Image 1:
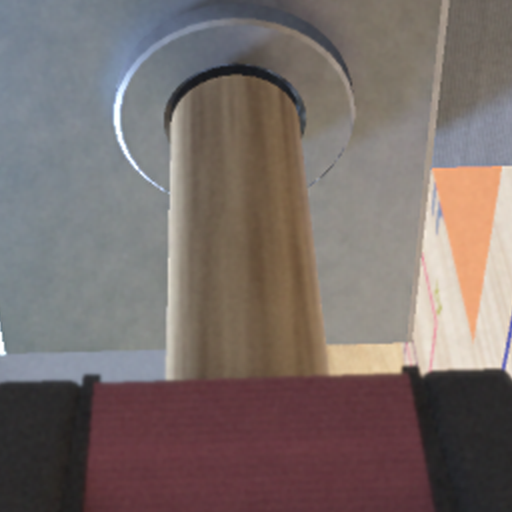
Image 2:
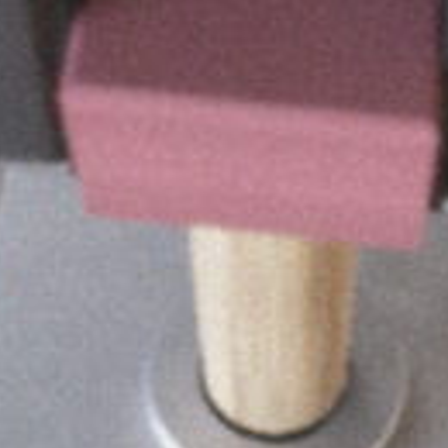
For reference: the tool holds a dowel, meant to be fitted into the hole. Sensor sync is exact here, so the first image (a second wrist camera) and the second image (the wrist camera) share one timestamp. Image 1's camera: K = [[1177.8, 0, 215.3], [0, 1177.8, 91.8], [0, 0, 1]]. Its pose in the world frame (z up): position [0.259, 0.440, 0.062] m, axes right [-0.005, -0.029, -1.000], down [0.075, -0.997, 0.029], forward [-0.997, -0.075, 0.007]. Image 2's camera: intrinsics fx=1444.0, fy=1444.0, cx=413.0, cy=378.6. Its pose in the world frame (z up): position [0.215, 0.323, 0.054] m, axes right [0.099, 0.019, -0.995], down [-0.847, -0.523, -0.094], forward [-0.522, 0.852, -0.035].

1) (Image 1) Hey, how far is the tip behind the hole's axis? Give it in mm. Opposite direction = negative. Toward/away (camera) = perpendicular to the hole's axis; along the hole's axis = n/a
0
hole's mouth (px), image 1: (235, 121)
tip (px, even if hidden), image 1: (235, 122)
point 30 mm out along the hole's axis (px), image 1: (245, 374)
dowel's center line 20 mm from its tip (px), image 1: (242, 276)
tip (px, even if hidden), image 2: (276, 371)
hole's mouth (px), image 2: (276, 372)
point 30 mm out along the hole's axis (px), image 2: (270, 177)
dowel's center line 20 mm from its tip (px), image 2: (274, 252)
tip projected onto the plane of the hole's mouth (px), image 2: (276, 372)
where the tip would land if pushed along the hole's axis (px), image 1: (235, 121)
